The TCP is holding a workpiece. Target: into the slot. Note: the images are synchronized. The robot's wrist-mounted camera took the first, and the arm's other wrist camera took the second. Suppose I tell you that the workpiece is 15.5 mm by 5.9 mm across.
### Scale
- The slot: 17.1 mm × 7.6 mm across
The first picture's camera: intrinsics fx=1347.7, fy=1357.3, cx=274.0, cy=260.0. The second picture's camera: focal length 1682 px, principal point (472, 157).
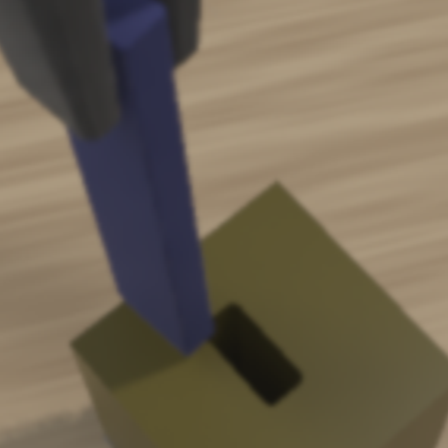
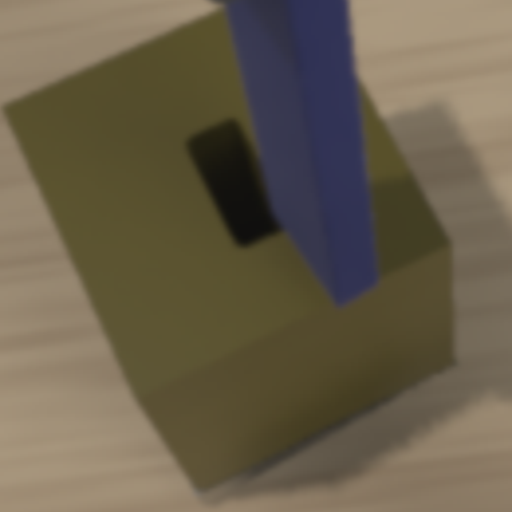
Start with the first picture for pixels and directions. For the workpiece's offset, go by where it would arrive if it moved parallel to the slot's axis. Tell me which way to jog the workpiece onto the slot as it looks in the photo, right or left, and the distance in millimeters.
Right, 12.2 millimeters

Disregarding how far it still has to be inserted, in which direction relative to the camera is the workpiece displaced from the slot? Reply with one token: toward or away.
away

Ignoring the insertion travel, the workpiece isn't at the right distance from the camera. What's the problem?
It's too far from the camera.

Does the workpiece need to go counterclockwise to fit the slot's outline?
No

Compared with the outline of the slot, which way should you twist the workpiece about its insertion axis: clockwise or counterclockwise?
Twist it clockwise.

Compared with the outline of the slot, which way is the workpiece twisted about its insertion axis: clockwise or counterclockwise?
It's twisted counterclockwise.
